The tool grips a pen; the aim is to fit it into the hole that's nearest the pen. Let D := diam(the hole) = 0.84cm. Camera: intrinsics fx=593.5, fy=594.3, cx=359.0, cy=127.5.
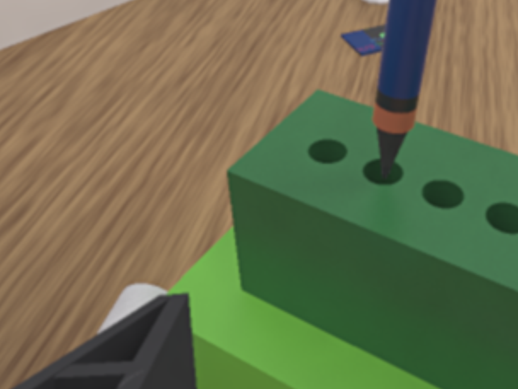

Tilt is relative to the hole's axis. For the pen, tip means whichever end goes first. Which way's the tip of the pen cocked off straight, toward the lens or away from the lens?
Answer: Toward
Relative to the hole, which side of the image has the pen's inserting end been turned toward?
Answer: Left
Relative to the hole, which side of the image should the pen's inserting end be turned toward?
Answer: Right
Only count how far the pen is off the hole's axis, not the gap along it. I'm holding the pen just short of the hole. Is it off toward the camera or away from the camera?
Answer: It's off toward the camera.
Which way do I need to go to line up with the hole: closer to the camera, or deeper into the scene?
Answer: Deeper into the scene.
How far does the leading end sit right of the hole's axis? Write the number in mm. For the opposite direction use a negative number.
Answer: 0.4
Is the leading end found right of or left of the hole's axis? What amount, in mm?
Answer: Right, 0.4 mm
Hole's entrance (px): [383, 171]
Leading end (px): [384, 177]
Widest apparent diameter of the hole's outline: 41 px
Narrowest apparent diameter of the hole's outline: 27 px
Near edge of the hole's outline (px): [381, 185]
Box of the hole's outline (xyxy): [362, 158, 403, 185]
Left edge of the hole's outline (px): [362, 169]
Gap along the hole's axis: 0.2 mm
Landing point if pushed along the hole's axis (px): [384, 178]
